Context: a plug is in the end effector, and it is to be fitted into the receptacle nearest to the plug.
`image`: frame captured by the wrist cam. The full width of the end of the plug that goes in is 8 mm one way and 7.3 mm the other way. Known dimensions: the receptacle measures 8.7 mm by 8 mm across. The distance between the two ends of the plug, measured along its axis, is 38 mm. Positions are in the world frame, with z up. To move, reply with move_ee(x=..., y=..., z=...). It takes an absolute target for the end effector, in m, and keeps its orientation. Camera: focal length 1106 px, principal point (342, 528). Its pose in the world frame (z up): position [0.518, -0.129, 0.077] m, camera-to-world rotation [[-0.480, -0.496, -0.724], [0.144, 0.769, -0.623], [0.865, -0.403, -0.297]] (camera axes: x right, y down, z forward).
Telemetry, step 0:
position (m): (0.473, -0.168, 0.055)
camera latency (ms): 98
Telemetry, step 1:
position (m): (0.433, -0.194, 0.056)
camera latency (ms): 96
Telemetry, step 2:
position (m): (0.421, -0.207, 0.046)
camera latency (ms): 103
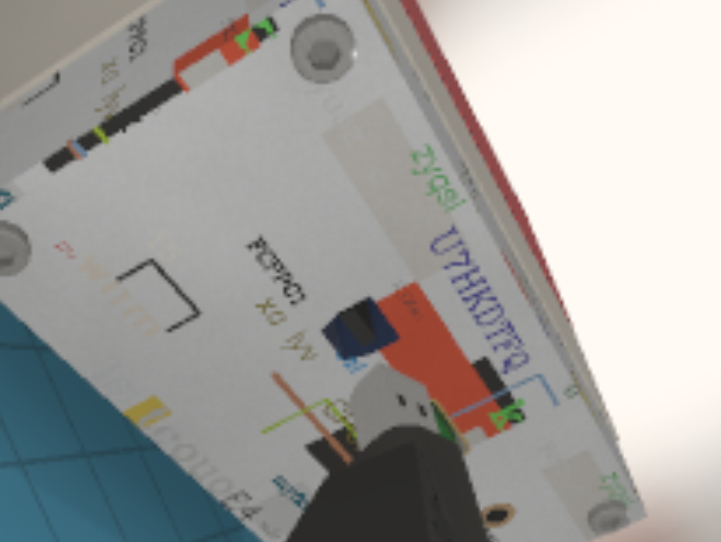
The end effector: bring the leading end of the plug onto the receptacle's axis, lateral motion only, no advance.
move_ee(x=0.424, y=-0.207, z=0.046)
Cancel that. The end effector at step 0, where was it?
(0.473, -0.168, 0.055)
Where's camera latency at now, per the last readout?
103 ms
